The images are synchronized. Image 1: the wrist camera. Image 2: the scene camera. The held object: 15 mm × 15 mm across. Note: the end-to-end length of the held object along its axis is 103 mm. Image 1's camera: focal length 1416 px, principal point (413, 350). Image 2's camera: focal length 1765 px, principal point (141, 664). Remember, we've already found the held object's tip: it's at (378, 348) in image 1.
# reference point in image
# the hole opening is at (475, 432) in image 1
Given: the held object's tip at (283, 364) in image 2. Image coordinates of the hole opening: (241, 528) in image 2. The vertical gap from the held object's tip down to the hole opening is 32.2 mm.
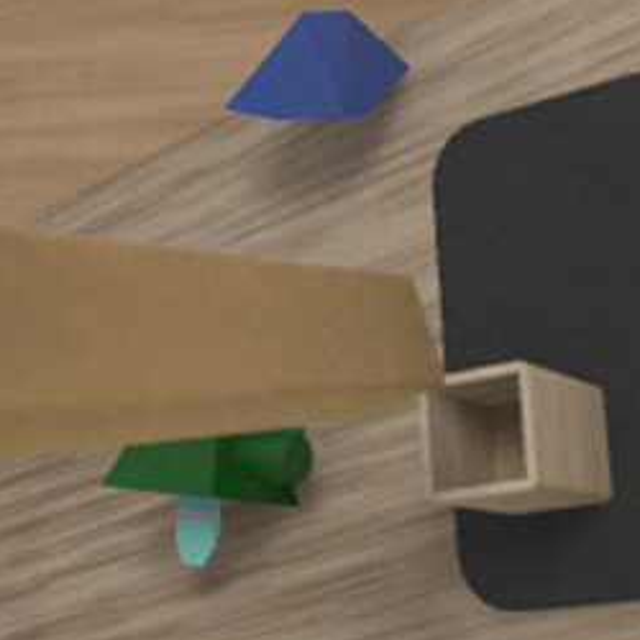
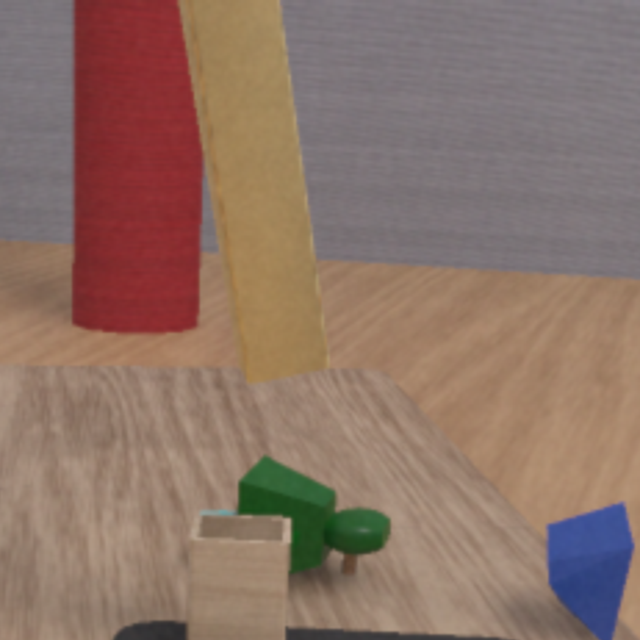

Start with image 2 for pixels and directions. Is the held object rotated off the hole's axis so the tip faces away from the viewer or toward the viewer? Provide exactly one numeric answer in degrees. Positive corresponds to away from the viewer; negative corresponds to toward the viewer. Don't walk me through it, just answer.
8
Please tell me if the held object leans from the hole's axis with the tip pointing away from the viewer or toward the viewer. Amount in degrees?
Away, 8°
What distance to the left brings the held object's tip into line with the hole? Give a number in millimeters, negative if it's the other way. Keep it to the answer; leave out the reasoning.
6
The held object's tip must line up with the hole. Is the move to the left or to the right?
Left
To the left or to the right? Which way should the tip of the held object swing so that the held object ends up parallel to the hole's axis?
Left
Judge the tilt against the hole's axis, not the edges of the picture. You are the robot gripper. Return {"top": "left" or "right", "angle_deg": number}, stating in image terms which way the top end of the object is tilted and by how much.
{"top": "left", "angle_deg": 11}
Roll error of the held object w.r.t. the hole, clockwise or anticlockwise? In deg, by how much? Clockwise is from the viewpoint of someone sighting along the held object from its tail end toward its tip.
Anticlockwise, 10°
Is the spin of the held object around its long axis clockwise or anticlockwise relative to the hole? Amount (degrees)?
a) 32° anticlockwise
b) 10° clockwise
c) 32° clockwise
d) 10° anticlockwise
d
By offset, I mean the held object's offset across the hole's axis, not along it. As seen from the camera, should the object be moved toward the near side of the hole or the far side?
far
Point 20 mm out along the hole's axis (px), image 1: (402, 415)
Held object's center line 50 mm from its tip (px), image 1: (160, 348)
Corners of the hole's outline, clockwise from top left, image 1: (426, 388), (519, 370), (527, 479), (433, 493)
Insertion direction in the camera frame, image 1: [0.53, 0.16, 0.83]
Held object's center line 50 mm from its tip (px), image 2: (240, 80)
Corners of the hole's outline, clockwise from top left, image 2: (202, 515), (284, 519), (282, 541), (196, 537)
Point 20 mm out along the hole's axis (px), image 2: (245, 424)
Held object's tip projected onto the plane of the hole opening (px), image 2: (274, 536)
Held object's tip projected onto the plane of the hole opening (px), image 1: (499, 384)
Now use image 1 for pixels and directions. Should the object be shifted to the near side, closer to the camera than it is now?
No
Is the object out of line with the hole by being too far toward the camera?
Yes
